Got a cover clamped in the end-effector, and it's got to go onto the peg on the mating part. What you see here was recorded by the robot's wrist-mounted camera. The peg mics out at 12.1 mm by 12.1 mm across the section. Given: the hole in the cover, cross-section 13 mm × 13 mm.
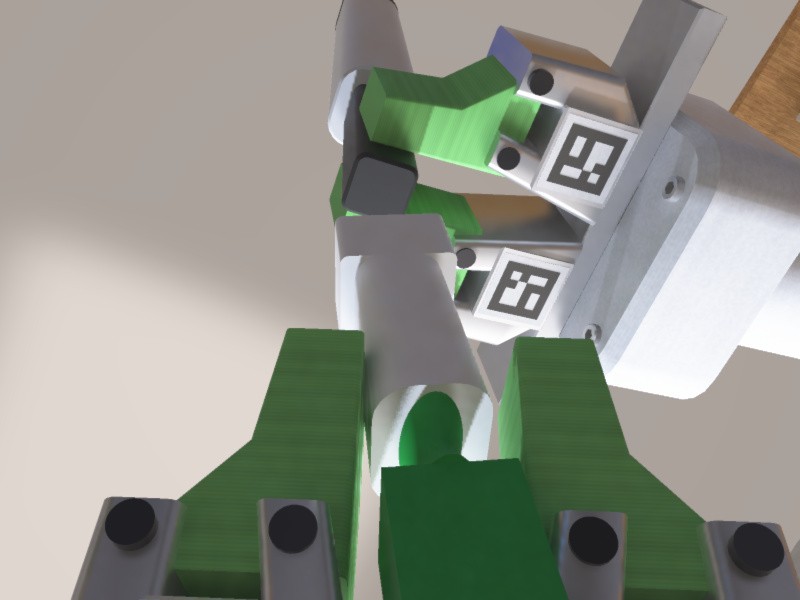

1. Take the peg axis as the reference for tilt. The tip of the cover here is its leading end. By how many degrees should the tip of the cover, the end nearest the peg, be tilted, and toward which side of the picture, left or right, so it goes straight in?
4.4° to the right
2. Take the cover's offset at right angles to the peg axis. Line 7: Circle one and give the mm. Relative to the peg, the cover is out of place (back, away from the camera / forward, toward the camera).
Back, away from the camera, 1.7 mm
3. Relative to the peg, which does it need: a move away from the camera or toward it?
toward
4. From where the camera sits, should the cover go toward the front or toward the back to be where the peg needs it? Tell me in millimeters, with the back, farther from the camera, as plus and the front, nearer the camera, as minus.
-1.7 mm
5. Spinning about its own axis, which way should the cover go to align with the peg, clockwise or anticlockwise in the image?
It should go clockwise.
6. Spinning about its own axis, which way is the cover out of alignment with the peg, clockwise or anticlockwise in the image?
It's out anticlockwise.
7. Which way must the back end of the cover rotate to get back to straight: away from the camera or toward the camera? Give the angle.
Toward the camera, 4.0°
